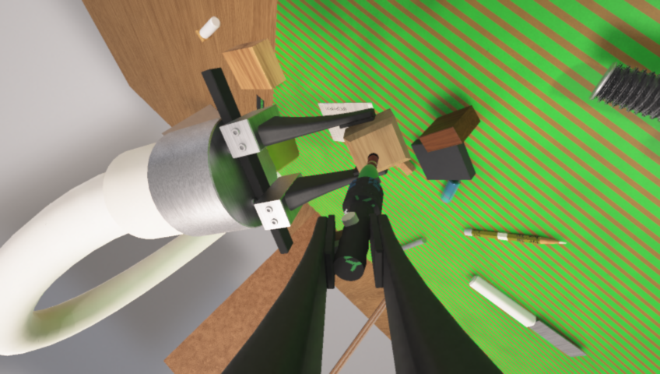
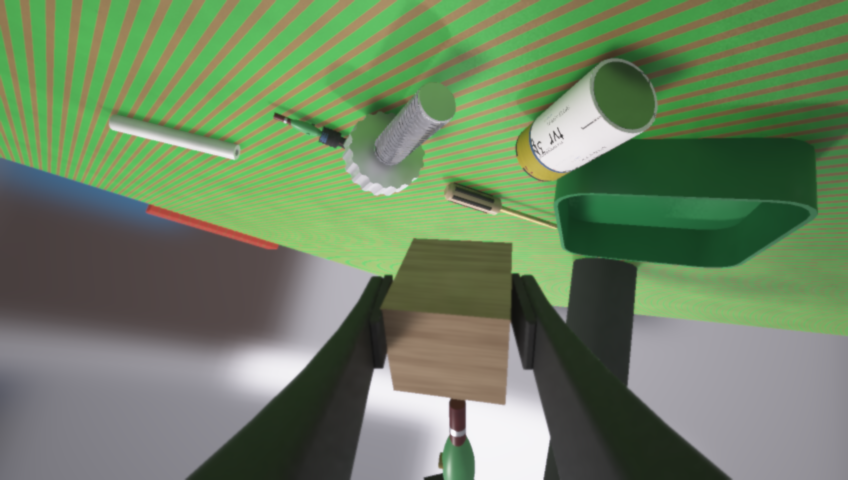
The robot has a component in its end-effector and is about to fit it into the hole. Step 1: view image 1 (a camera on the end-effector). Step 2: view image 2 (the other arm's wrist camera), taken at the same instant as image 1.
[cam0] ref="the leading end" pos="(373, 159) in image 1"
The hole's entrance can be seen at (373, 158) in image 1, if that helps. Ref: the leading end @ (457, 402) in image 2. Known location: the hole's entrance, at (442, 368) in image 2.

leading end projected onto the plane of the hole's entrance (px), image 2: (455, 367)
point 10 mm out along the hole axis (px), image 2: (444, 398)
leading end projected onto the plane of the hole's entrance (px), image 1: (372, 151)
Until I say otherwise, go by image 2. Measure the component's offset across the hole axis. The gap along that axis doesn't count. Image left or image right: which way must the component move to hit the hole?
Image left
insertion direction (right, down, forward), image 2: [-0.06, -0.87, -0.49]
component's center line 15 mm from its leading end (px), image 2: (458, 447)
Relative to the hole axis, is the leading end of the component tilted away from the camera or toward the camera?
away
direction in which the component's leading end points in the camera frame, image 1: [0.20, -0.42, 0.88]
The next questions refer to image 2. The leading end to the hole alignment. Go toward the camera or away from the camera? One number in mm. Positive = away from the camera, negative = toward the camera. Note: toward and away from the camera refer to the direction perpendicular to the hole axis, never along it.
-0.1
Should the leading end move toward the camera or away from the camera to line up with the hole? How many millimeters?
0.1 mm toward
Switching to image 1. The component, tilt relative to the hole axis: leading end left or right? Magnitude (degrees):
7° right
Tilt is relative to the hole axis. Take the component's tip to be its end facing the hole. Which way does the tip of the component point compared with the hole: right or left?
Right
